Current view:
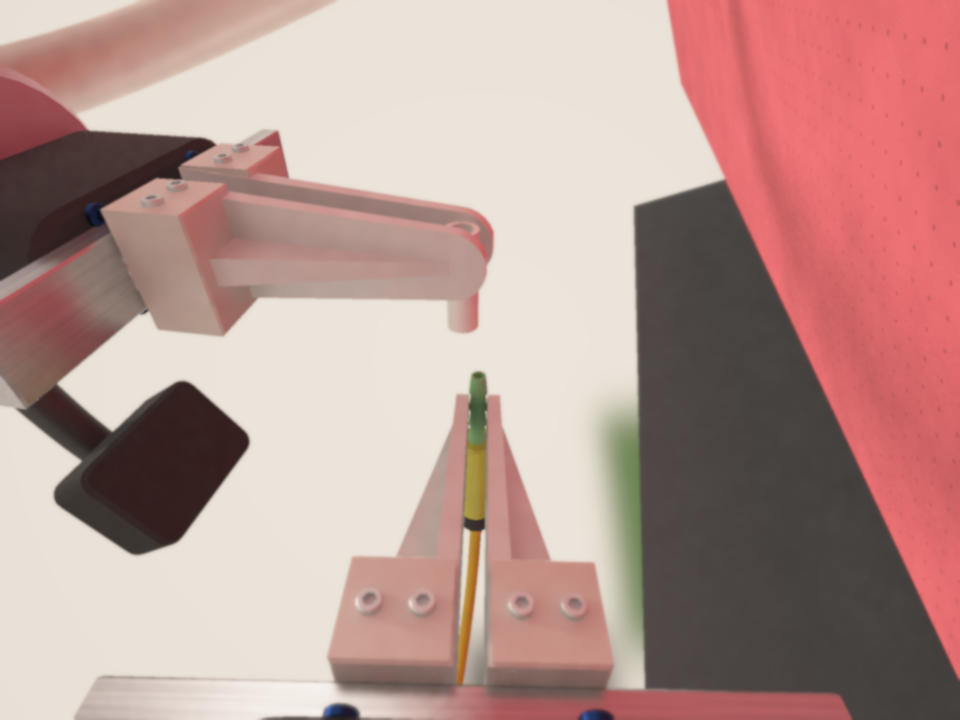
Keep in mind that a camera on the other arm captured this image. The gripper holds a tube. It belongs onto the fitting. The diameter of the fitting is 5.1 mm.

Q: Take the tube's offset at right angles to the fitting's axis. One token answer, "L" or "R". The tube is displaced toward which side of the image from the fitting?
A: L
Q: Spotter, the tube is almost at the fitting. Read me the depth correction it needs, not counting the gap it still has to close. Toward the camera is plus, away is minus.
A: +5.3 mm
